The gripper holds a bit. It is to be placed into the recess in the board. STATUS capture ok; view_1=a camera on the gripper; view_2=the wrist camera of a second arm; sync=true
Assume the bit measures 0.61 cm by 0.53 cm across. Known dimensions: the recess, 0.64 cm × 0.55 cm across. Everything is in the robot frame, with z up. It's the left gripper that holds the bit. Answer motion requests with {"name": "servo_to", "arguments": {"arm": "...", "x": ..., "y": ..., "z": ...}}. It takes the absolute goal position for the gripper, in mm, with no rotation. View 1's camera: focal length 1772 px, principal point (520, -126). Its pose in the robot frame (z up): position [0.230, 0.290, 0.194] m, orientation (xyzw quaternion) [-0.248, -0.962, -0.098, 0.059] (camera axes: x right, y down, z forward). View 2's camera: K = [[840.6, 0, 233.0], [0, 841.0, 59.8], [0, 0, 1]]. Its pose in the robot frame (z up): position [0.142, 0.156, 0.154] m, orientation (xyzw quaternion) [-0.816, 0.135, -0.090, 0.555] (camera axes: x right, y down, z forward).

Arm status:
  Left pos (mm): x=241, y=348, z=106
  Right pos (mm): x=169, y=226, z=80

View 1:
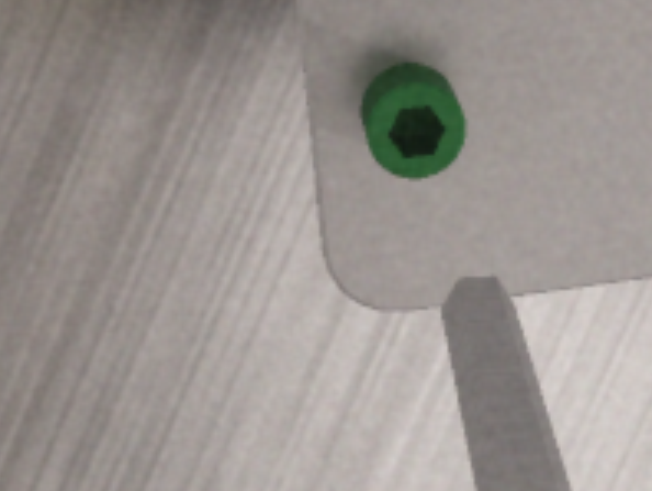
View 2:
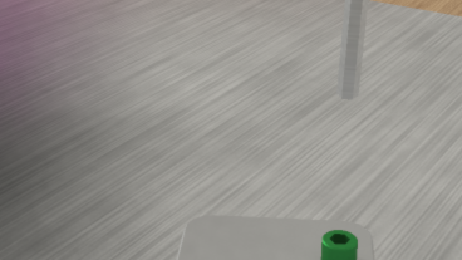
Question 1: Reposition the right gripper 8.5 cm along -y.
{"name": "servo_to", "arguments": {"arm": "right", "x": 169, "y": 141, "z": 80}}

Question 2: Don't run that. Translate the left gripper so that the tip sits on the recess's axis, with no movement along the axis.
{"name": "servo_to", "arguments": {"arm": "left", "x": 241, "y": 348, "z": 106}}
